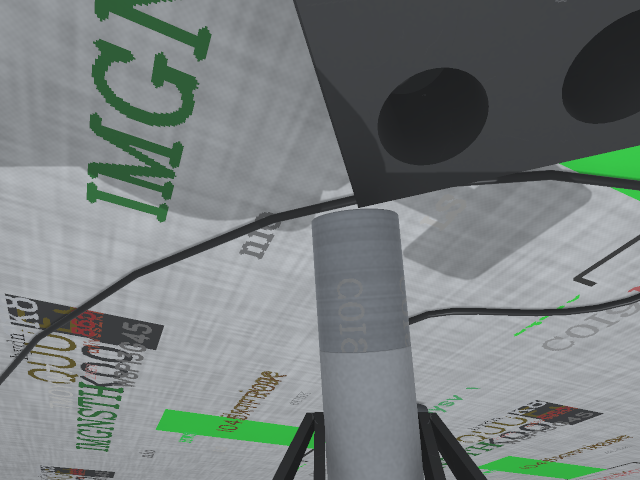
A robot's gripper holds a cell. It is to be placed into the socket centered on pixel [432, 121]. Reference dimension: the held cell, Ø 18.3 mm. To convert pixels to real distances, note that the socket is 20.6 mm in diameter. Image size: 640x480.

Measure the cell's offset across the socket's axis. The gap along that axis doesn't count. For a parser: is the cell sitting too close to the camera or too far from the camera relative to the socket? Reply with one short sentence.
It is too far from the camera.

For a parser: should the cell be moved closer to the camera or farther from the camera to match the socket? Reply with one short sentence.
It should be moved closer to the camera.

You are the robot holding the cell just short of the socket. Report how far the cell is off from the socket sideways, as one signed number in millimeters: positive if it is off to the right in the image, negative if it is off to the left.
-19 mm

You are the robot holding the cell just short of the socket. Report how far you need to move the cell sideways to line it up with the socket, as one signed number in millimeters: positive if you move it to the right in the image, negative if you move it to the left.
+19 mm

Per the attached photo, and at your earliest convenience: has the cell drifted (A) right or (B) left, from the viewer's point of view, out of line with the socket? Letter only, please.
B

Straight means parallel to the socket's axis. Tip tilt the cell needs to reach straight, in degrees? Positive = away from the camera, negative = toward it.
+33.1°

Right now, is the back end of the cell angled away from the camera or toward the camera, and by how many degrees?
Away from the camera, 33.1 degrees

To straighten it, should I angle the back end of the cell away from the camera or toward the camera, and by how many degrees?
Toward the camera, 33.1 degrees

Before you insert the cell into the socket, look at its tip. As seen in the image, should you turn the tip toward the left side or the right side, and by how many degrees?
The left side, 5.9 degrees
